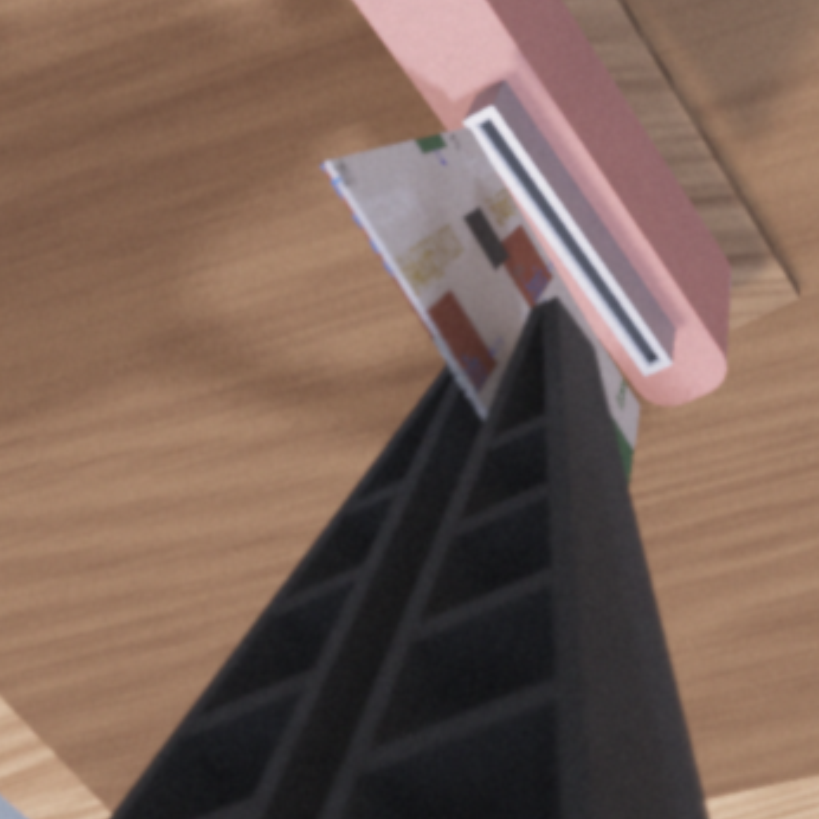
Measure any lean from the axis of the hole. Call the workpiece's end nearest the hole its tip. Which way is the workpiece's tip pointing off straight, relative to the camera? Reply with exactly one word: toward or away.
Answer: away

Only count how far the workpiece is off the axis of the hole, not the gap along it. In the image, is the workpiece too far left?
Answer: Yes

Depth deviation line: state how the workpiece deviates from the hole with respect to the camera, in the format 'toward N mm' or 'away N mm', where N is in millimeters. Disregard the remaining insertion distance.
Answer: toward 5.0 mm

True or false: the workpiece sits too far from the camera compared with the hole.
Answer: False
